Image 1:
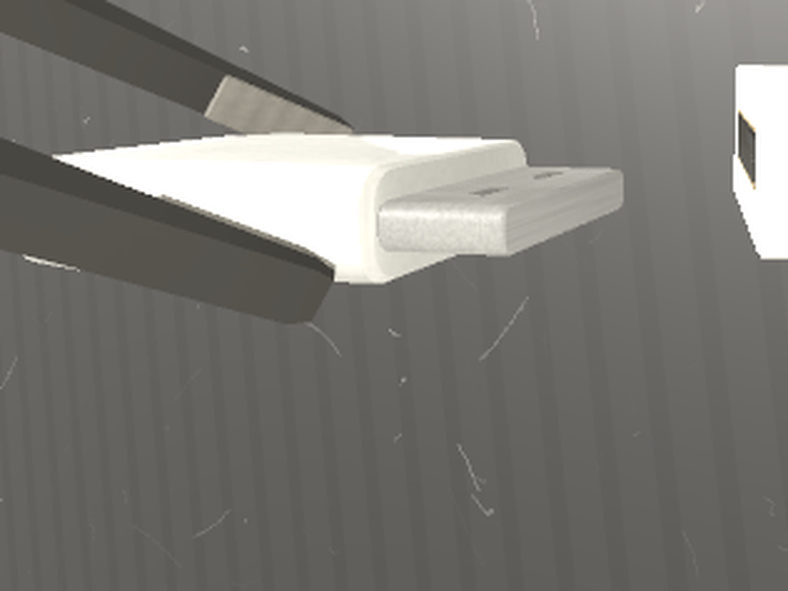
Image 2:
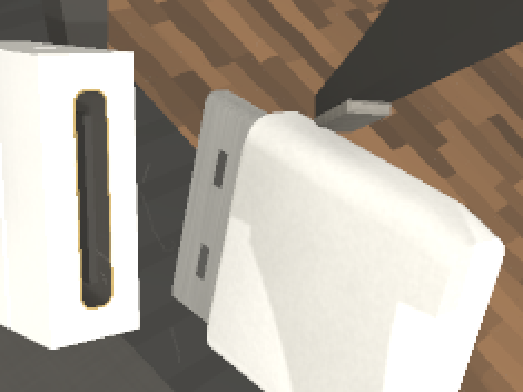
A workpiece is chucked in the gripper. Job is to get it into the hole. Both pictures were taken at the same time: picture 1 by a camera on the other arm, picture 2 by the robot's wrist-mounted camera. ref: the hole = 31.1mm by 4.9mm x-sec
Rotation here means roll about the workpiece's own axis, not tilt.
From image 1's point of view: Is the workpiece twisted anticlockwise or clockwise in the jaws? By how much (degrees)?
13 deg clockwise
